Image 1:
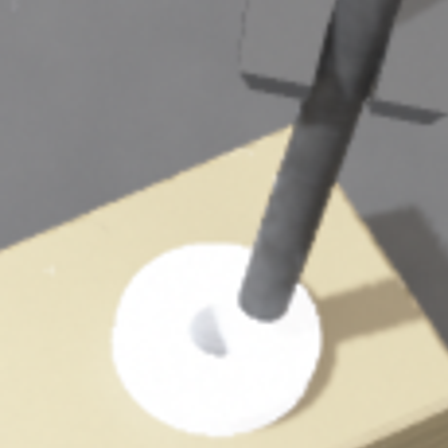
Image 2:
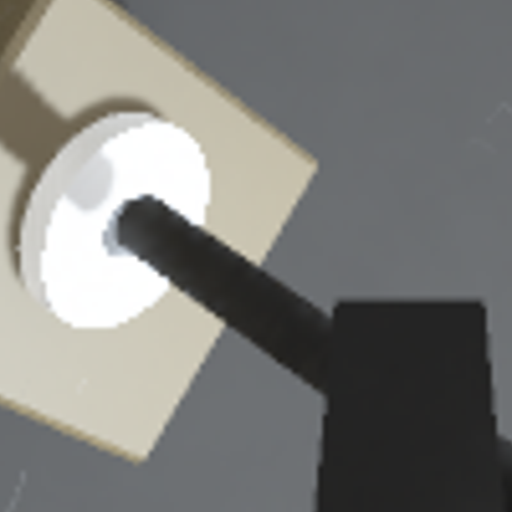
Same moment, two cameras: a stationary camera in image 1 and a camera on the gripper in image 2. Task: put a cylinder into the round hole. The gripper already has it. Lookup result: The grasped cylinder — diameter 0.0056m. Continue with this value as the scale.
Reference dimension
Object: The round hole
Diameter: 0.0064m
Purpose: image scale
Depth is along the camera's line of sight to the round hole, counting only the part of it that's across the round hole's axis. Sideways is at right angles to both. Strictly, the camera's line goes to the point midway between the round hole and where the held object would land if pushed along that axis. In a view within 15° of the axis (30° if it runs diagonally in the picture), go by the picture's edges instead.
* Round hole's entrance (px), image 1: (218, 330)
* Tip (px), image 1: (262, 301)
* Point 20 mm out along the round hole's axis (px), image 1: (248, 226)
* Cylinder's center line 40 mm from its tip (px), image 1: (357, 33)
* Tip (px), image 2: (140, 222)
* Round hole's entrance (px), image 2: (128, 227)
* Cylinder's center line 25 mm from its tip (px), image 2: (318, 350)
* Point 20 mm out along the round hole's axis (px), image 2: (285, 317)
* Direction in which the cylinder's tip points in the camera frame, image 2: [-0.67, -0.39, 0.63]
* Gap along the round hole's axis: 4 mm
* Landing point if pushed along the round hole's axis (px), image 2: (109, 205)
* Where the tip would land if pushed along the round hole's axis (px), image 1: (256, 321)
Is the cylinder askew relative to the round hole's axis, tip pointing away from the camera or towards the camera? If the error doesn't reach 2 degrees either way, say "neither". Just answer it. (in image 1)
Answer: Towards
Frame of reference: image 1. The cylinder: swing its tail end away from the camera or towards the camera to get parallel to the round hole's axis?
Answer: Towards
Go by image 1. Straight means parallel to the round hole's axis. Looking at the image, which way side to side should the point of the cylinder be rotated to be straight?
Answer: Right
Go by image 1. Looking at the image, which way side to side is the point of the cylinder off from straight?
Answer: Left
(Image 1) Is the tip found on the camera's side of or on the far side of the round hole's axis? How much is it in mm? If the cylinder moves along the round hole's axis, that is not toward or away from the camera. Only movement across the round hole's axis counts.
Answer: Far side, 2 mm
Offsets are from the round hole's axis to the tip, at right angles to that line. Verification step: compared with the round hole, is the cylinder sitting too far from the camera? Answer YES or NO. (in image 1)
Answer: YES
